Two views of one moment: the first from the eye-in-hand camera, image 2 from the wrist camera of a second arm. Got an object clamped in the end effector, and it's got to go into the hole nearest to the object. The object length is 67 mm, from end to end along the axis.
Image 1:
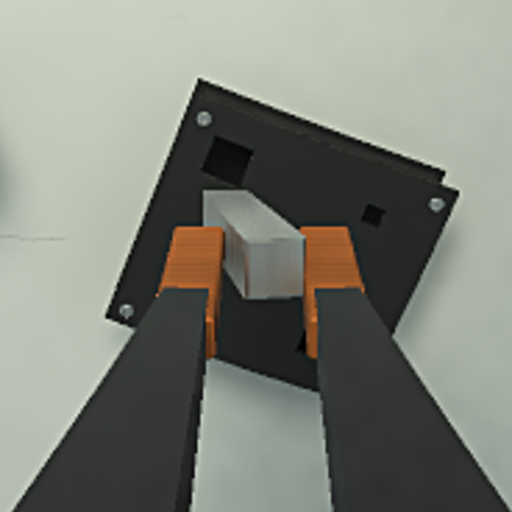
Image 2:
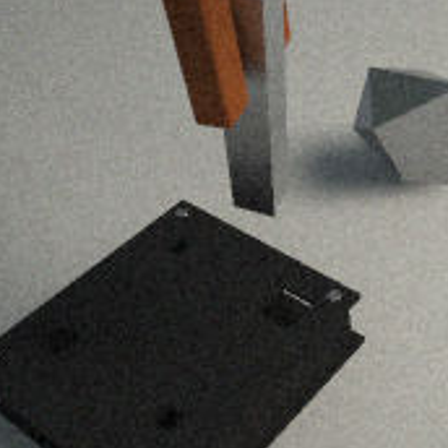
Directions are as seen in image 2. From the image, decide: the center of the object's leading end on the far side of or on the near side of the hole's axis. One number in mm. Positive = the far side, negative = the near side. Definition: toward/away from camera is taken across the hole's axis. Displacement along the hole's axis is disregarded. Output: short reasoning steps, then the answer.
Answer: Image 2: tip at (261, 197), hole at (285, 306)
Image 1: tip at (224, 211), hole at (227, 162)
Let g be the gap along the axis, d the offset away from image 2's camera, and s the offset to the right in image 2
s ≈ -0.1 mm
In image 2 it looks 27.9 mm out along the axis: 0.66 g + 0.75 d = 27.9
In image 1 it looks 0.9 mm across the axis (right is positive): -0.8 d - 0.6 s = 0.9
Solving: g = 43.5 mm, d = -1.0 mm
Final answer: -1.0

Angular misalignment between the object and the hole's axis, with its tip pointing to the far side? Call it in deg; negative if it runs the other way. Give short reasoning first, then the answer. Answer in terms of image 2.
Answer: If it were straight, the object would be seen about 50° from end-on
It's seen about 36° from end-on
Its back end leans 50 - 36 = 14° to the near side, so its tip points to the far side
Final answer: 14

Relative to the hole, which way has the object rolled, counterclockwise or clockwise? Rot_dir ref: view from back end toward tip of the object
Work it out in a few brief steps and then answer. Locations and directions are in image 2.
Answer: Across its tip, its midline runs from (243, 192) to (279, 201)
Matched to the hole, that would run from (247, 187) to (275, 206)
So it's rolled about 22° counterclockwise
Final answer: Counterclockwise

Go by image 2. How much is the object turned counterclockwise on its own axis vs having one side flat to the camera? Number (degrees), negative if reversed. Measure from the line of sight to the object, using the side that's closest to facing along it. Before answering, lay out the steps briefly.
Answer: Across its tip, its midline runs from (243, 192) to (279, 201)
Square to the camera, that would run from (242, 198) to (280, 195)
So it's rolled about 23° clockwise
Final answer: -23

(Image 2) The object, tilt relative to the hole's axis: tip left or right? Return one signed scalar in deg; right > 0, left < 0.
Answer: -5

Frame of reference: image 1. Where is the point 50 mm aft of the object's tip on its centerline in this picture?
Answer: (259, 250)

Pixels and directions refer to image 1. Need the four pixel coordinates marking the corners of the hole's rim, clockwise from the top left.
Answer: (215, 136), (254, 151), (239, 188), (200, 173)

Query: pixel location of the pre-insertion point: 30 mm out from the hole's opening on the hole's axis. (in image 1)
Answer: (222, 195)

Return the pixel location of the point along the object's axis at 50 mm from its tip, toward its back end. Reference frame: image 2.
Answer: (249, 42)

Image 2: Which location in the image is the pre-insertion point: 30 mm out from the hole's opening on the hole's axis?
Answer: (269, 233)

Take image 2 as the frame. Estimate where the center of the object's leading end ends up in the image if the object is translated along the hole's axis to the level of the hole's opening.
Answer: (285, 309)

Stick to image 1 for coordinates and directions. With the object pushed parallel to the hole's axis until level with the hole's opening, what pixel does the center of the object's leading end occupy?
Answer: (230, 161)
